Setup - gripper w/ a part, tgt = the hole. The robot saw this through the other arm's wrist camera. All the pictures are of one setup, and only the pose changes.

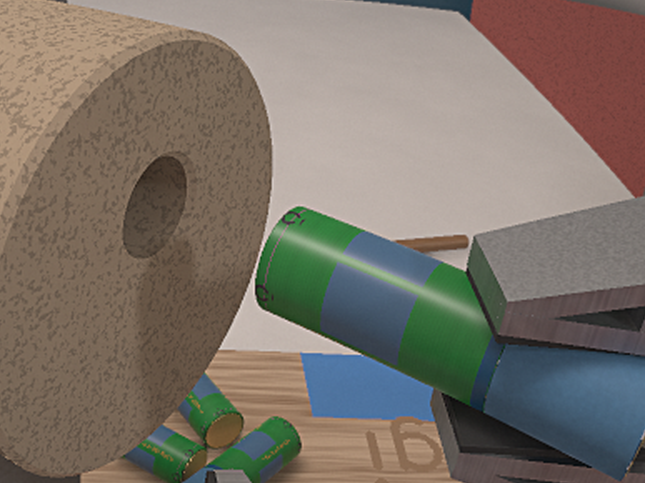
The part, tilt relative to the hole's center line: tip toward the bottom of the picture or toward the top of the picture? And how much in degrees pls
0 deg
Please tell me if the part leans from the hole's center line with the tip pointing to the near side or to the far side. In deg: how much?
0 deg

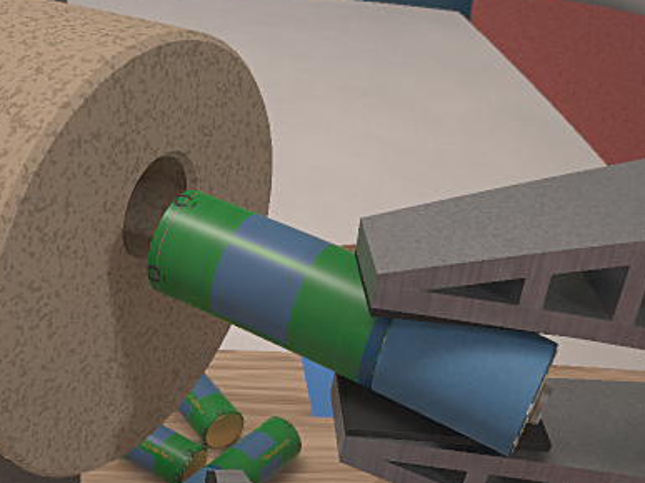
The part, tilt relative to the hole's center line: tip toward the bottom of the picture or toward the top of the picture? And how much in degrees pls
0 deg
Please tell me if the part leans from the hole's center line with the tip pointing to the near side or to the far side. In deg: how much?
Near side, 5 deg

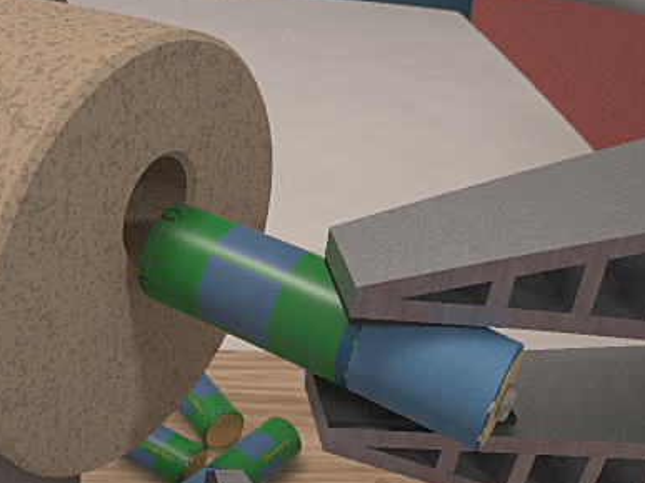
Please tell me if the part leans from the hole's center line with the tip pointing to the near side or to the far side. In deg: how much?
Near side, 2 deg

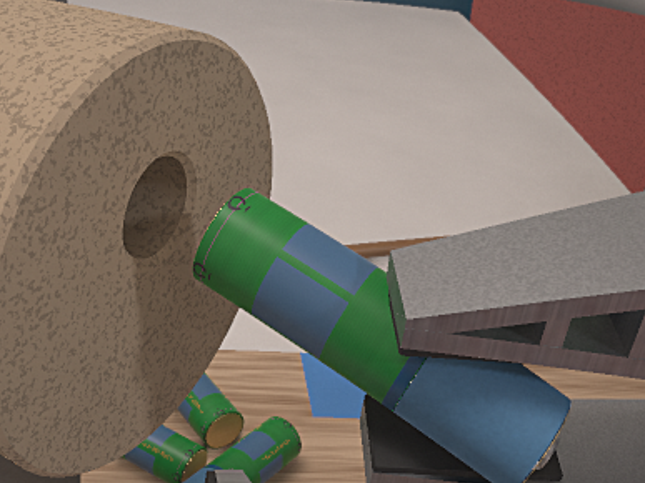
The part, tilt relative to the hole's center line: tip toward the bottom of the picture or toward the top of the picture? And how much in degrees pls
Up, 10 deg
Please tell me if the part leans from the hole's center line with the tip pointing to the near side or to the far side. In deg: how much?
Near side, 10 deg

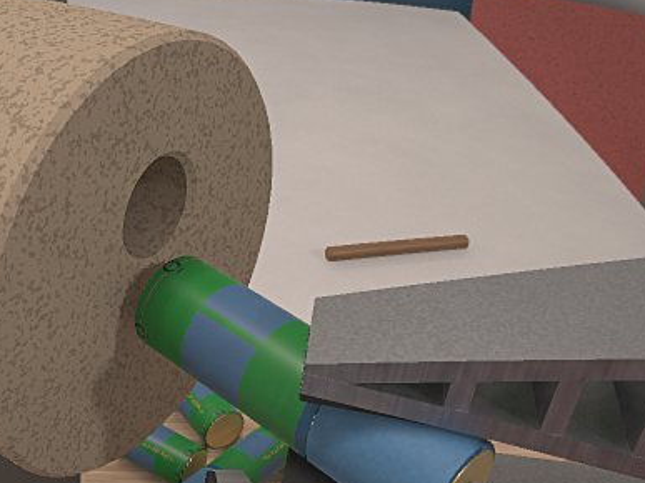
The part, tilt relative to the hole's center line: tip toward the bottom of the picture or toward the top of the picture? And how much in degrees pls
Up, 7 deg
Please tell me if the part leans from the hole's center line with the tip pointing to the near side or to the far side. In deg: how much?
Far side, 9 deg

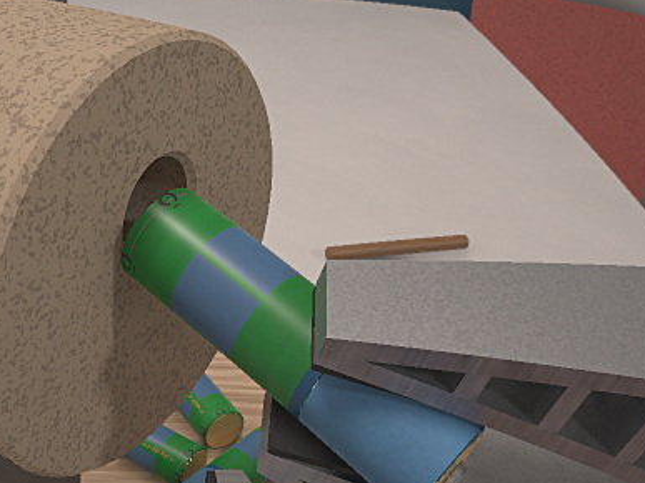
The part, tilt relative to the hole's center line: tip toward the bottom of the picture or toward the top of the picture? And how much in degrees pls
Up, 15 deg
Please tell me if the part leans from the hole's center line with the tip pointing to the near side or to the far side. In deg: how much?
Near side, 3 deg

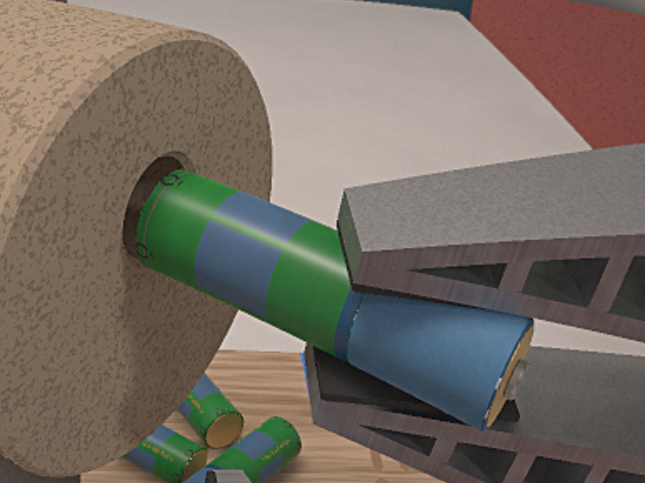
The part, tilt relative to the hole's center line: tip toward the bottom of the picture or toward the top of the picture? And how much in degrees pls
Up, 1 deg
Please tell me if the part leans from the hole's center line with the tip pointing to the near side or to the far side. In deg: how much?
Near side, 1 deg

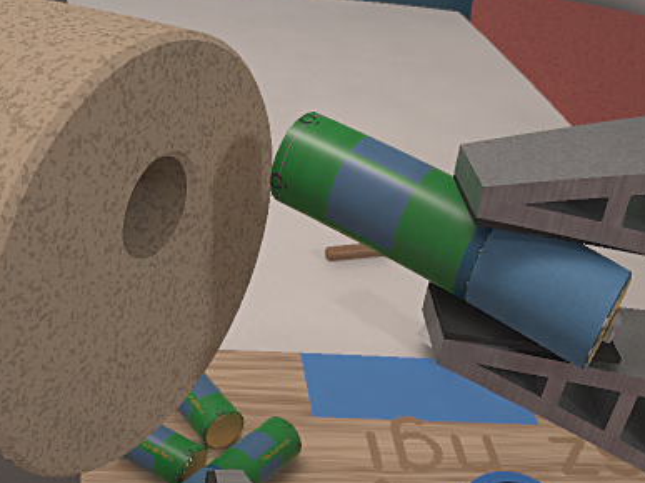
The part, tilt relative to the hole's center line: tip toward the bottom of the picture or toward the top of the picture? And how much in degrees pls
Up, 6 deg
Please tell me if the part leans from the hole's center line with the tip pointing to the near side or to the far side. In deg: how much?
Near side, 1 deg
